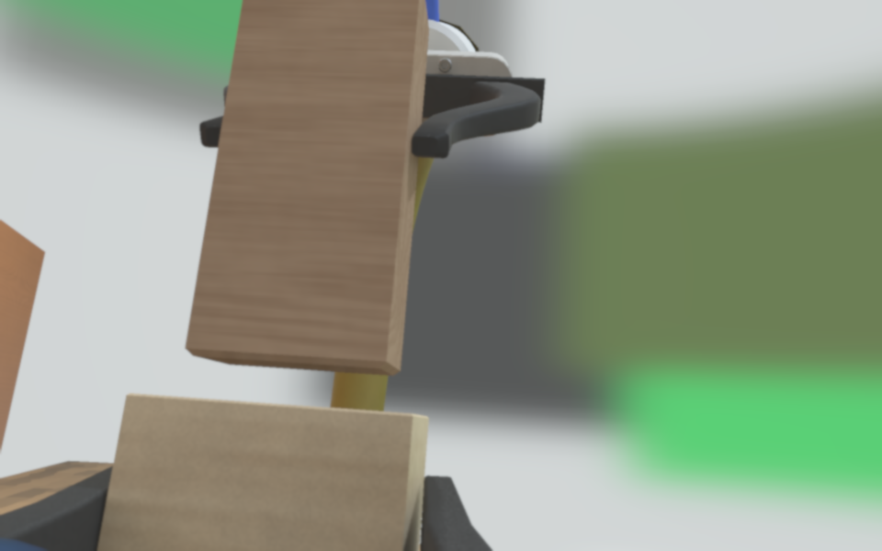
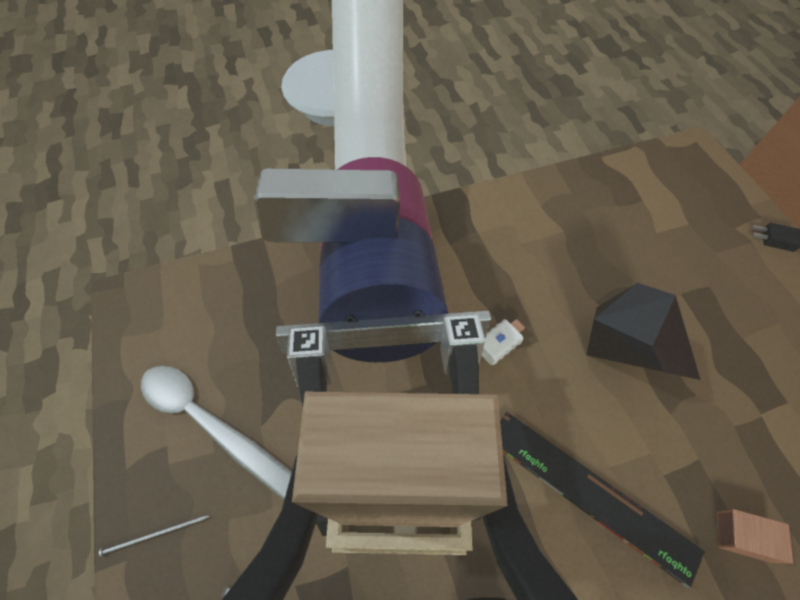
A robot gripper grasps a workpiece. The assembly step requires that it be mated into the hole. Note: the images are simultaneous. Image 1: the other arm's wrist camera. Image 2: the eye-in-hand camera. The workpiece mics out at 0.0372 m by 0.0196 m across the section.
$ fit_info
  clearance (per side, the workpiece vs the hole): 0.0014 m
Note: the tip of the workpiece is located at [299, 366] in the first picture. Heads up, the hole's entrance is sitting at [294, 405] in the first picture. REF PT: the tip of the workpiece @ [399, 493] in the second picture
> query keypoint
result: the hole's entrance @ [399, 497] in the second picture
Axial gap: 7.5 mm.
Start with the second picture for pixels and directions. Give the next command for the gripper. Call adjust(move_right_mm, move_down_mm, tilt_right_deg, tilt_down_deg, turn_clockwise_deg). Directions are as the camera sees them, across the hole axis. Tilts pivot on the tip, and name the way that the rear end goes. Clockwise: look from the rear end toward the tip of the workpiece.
adjust(0.0, 0.5, 0, 0, 0)
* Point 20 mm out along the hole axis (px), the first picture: [307, 304]
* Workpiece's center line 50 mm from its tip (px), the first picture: [327, 131]
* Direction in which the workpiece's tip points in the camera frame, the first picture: [-0.07, 0.97, -0.23]
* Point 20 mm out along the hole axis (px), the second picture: [399, 491]
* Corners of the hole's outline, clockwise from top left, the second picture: [345, 463], [455, 465], [457, 534], [340, 532]
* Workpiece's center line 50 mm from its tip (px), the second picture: [400, 471]
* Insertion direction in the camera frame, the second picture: [0.00, 0.48, 0.88]
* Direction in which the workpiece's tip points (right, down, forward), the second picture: [0.00, 0.48, 0.88]
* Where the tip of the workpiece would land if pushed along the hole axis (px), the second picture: [399, 496]
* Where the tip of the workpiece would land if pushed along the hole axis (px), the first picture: [294, 405]
